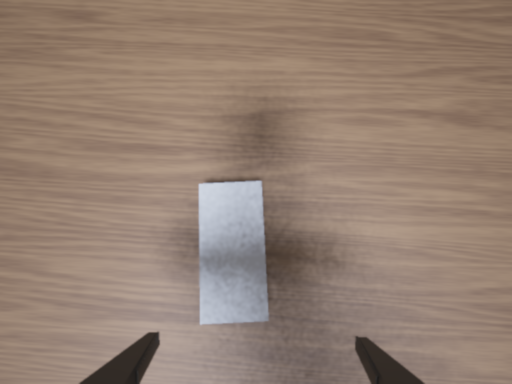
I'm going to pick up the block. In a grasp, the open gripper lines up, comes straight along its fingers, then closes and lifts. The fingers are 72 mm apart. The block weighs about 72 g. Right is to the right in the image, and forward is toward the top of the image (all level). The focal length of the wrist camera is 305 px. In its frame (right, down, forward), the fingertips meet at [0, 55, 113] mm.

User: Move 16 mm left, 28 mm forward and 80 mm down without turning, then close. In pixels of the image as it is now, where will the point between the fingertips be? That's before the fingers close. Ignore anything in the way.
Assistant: [233, 259]

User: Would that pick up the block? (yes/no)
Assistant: yes
